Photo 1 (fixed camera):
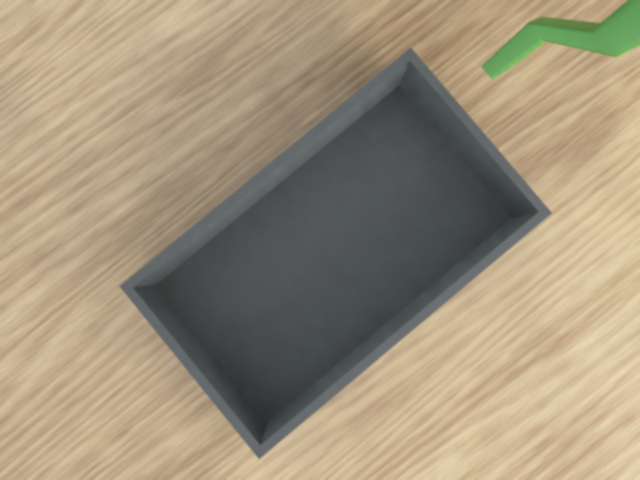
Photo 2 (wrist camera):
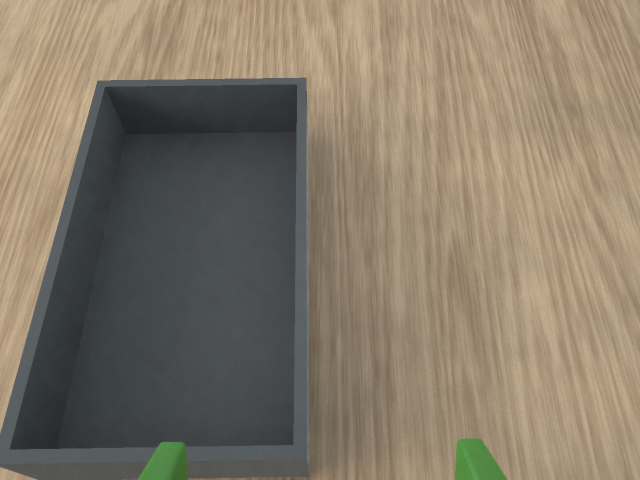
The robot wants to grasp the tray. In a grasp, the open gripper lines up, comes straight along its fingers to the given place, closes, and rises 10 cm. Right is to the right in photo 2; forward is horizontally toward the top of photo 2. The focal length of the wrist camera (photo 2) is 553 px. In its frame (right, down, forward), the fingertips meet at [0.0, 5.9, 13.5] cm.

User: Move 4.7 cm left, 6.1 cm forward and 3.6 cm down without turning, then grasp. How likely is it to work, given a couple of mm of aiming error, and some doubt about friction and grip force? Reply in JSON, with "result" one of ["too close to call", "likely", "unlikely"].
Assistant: {"result": "unlikely"}
